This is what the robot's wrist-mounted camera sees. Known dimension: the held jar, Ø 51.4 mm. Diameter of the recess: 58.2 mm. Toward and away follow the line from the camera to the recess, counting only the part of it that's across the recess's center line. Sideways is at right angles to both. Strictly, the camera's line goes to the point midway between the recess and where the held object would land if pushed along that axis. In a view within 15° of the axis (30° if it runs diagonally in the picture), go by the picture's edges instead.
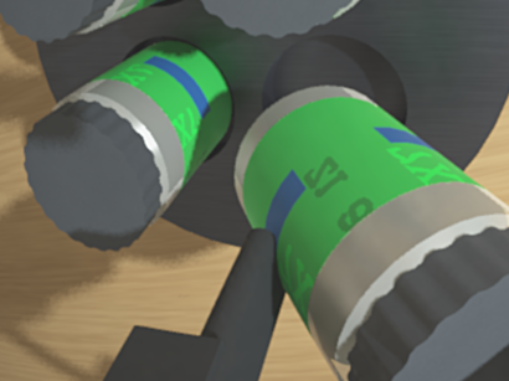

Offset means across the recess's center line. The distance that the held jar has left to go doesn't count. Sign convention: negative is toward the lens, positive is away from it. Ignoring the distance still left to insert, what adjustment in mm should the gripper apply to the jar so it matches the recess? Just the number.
1.7
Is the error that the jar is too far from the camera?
No
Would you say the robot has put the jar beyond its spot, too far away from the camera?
No
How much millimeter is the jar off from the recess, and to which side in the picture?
1.9 mm to the right
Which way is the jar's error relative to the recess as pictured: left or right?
Right
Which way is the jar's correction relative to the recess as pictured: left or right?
Left
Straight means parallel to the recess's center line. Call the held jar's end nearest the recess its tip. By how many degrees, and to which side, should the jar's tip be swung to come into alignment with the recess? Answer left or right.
30.3 degrees, right
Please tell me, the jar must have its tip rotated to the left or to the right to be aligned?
To the right.
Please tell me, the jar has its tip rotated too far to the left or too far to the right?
Too far to the left.
